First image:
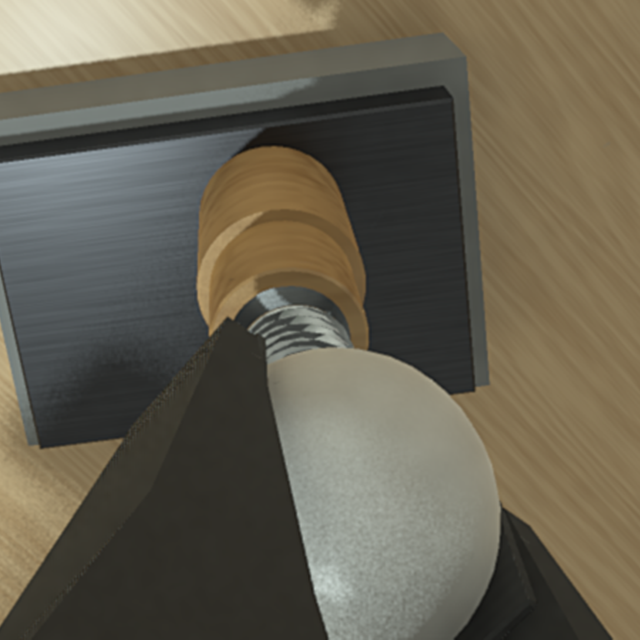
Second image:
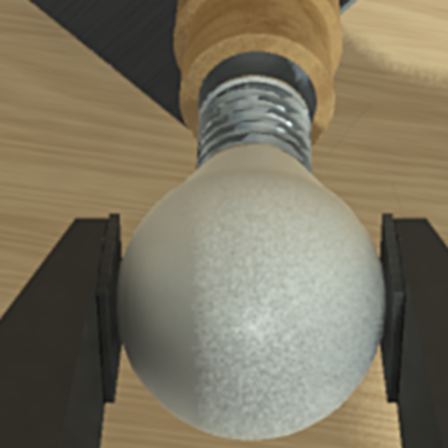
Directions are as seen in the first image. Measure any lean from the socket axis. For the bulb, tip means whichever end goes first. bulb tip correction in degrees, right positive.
4.0
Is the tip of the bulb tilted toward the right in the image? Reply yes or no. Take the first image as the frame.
no
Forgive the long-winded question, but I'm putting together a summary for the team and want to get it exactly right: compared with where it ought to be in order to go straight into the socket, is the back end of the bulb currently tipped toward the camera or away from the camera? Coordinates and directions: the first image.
Toward
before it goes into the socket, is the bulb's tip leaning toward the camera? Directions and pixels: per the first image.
no
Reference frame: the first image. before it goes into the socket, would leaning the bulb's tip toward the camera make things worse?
no
